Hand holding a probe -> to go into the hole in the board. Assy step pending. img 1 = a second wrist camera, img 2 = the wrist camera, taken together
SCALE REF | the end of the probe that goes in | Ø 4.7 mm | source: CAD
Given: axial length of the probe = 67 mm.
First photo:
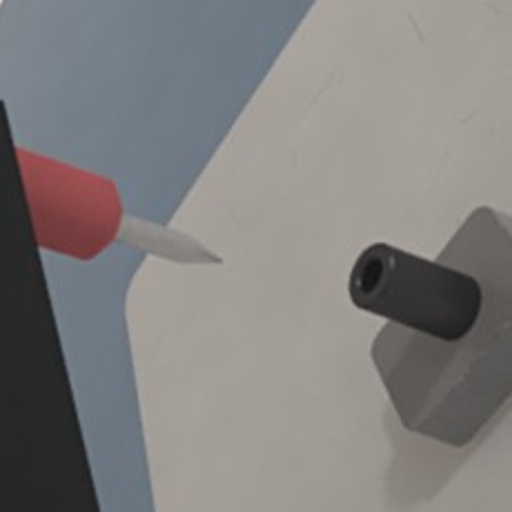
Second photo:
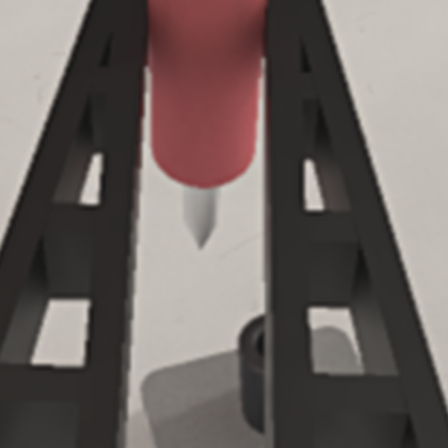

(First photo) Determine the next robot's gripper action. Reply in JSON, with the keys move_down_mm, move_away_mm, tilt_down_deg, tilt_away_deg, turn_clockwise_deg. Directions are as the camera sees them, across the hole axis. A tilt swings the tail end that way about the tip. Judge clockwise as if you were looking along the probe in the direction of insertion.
{"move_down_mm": -6.1, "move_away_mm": -7.2, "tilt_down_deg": -1, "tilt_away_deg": 8, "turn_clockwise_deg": 0}
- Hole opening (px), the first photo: (368, 274)
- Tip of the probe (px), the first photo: (221, 261)
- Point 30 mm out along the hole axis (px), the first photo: (192, 208)
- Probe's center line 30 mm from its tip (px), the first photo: (52, 204)
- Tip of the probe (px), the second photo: (200, 247)
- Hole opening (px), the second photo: (274, 341)
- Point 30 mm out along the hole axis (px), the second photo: (269, 199)
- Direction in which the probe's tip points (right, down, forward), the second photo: [0.00, 0.68, 0.73]
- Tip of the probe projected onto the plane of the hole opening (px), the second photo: (208, 336)
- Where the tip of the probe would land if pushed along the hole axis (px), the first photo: (331, 302)

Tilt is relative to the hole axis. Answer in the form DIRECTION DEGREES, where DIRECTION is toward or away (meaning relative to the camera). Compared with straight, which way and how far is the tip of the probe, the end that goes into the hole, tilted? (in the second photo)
away 7
